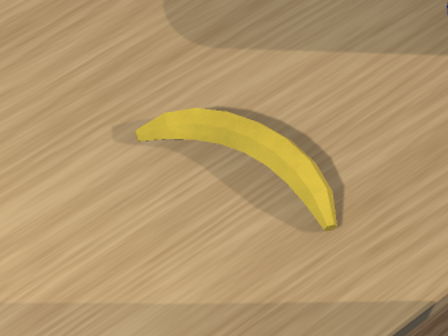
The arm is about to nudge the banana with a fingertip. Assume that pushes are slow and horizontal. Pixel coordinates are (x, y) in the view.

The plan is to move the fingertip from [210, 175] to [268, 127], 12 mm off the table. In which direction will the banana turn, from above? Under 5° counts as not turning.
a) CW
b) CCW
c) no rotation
a
